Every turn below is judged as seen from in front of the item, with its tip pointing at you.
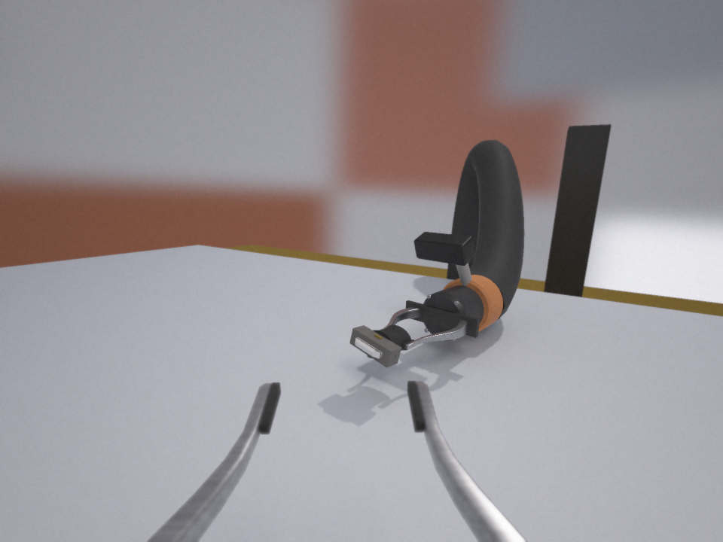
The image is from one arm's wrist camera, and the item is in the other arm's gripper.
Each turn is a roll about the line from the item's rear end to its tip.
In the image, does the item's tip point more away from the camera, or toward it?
toward

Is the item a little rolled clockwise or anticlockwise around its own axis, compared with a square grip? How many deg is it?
clockwise, 10°

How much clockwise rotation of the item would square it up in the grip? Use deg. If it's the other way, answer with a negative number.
-10
